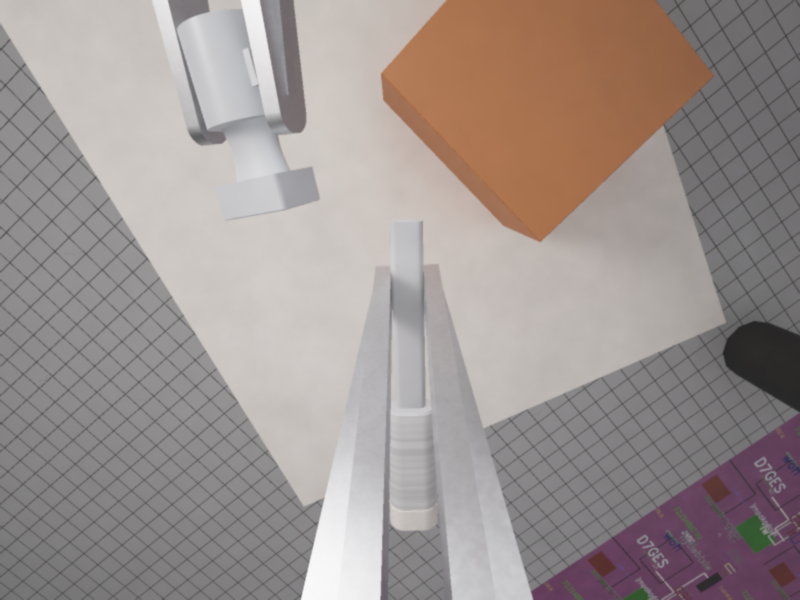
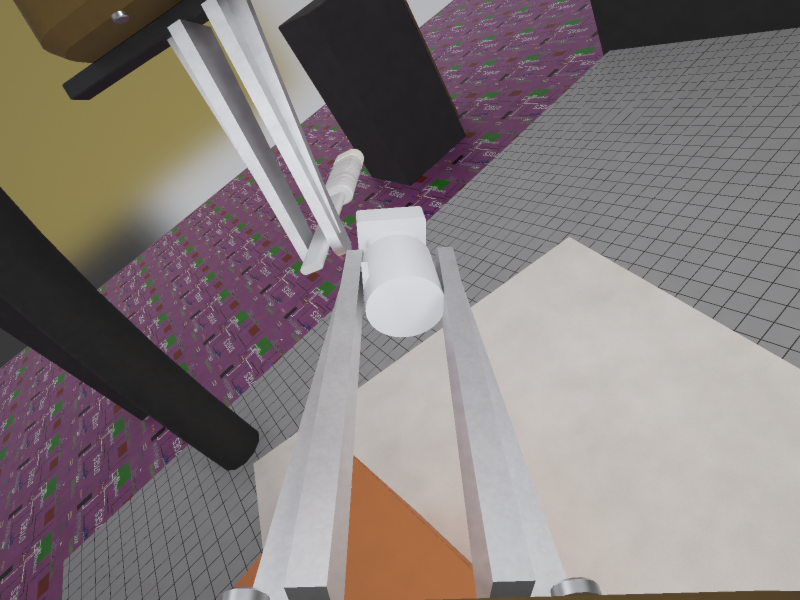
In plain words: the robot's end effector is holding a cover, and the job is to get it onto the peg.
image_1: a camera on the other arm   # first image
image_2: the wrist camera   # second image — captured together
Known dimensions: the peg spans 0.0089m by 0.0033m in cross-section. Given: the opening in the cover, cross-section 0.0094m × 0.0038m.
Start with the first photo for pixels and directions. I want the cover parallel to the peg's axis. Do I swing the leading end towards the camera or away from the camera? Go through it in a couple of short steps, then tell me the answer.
If it were straight, the cover would be seen about 83° from end-on
It's seen about 87° from end-on
Its back end leans 87 - 83 = 4° away from the camera, so its leading end points towards the camera
So: Away
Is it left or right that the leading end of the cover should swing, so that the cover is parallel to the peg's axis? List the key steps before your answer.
Leading end at (272, 210)
30 mm back along its center line: (237, 83)
If it were straight, that would be at (257, 79)
The difference has a component of 22.0 px left
At about 4.42 px/mm, that's 22.0 / 4.42 = 5.0 mm
Its back end leans asin(5.0 / 30) = 10° that way, so its leading end points right
So: Left
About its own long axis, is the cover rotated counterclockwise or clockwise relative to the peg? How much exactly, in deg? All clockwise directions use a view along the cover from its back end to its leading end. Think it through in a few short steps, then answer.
Across its leading end, its midline runs from (243, 215) to (304, 204)
Matched to the peg, that would run from (233, 218) to (312, 202)
So it's rolled about 25° clockwise
So: Clockwise, 25°
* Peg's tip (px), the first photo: (405, 220)
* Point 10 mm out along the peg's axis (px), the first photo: (404, 181)
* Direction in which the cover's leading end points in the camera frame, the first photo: [0.20, 0.94, 0.28]
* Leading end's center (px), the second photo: (389, 229)
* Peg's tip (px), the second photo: (311, 268)
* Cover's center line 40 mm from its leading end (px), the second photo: (404, 302)
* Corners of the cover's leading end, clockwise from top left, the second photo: (355, 210), (421, 205), (421, 247), (359, 252)
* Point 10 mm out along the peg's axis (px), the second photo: (305, 285)
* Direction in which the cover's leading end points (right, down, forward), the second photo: [-0.11, -0.57, 0.81]
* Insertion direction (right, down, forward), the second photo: [0.05, -0.62, 0.78]
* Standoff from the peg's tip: 4.3 mm
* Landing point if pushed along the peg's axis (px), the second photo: (390, 222)
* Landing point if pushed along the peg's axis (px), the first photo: (274, 227)
